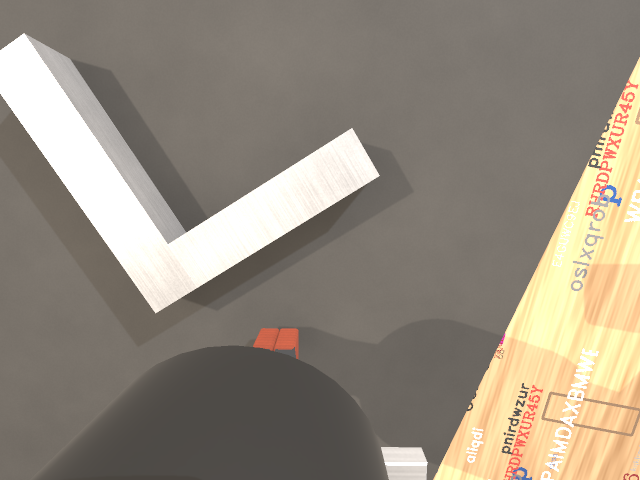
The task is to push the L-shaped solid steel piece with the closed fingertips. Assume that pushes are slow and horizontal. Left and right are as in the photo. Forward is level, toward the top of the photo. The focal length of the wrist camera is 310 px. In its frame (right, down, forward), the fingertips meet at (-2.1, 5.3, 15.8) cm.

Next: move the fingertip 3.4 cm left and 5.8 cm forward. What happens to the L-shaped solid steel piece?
It slides along with almost no turn.

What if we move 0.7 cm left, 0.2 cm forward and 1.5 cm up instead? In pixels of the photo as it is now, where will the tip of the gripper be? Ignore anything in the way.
(259, 354)
